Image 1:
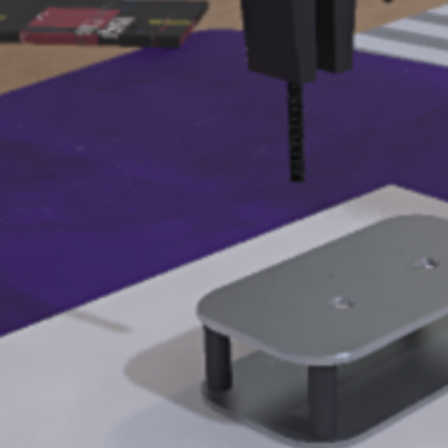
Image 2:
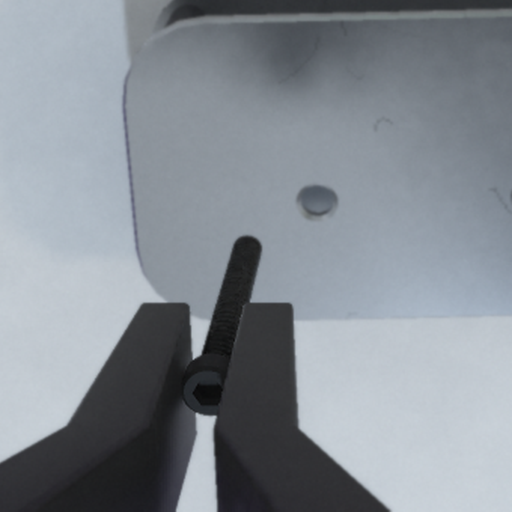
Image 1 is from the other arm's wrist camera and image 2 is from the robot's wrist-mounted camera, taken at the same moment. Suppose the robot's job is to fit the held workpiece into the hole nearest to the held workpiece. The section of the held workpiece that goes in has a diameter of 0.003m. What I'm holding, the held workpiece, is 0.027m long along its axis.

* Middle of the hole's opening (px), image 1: (342, 302)
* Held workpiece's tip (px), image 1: (297, 180)
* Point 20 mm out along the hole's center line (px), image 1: (341, 202)
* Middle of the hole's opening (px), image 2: (317, 202)
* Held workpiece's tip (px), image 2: (247, 247)
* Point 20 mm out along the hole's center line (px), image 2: (305, 281)
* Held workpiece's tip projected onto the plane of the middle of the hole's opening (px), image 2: (270, 155)
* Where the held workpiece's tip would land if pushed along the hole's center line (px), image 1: (300, 302)

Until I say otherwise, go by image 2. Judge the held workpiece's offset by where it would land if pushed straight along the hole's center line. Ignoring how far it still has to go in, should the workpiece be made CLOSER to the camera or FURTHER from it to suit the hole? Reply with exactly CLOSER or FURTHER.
FURTHER

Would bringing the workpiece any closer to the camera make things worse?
Yes

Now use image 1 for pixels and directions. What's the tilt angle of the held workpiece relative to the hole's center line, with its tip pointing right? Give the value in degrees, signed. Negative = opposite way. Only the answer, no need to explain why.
0

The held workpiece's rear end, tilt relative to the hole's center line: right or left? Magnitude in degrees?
0°
